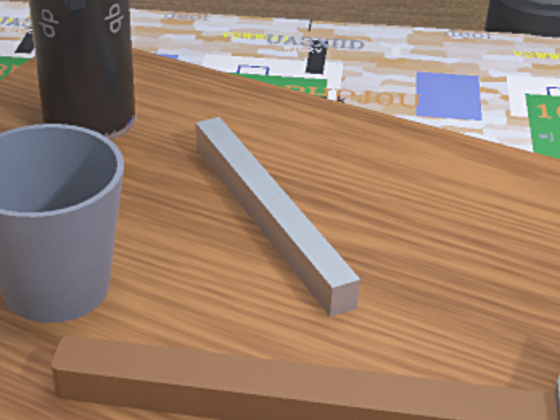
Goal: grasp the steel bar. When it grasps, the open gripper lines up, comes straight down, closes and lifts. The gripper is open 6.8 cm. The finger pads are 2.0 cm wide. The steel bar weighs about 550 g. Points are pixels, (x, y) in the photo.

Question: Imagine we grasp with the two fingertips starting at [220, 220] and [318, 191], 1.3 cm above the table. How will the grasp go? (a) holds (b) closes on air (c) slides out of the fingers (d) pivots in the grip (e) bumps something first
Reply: a
